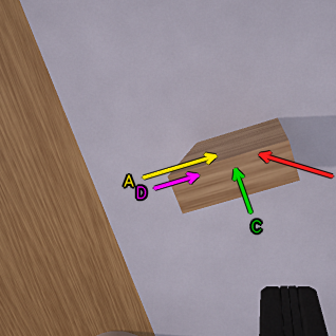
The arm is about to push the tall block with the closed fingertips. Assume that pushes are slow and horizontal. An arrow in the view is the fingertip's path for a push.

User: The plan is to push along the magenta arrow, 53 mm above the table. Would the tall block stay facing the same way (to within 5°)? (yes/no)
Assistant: yes
